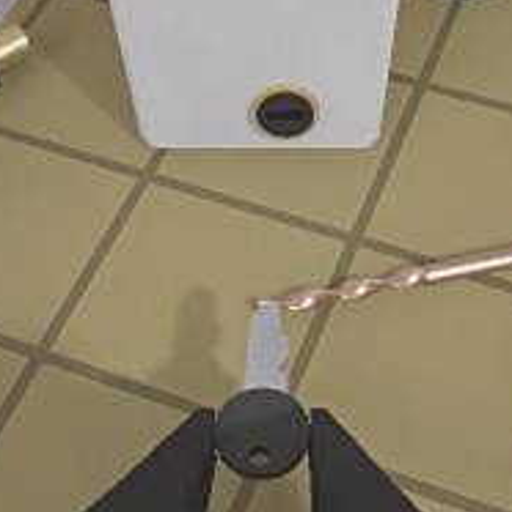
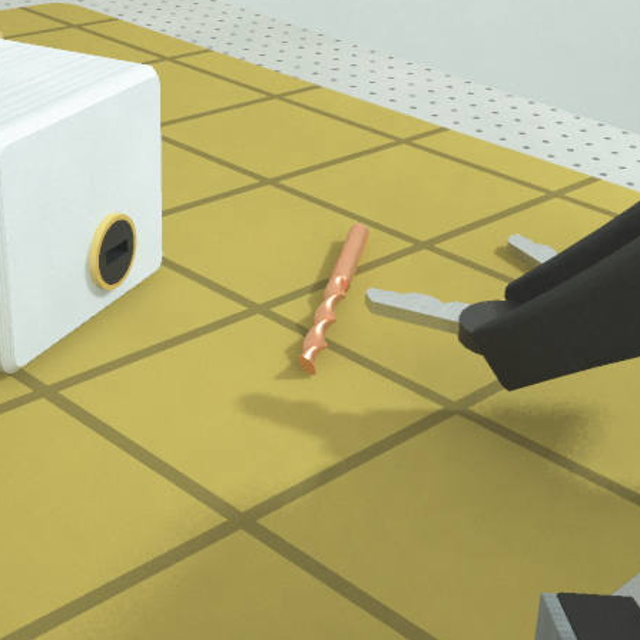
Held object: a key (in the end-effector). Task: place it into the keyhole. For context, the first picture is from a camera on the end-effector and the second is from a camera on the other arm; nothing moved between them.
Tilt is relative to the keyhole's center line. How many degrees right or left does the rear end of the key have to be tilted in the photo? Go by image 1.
4° right.
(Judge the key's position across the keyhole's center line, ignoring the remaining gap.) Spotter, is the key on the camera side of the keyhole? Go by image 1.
Yes
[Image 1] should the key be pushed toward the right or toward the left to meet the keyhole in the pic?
toward the right
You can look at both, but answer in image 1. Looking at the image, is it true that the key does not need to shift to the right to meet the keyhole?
No
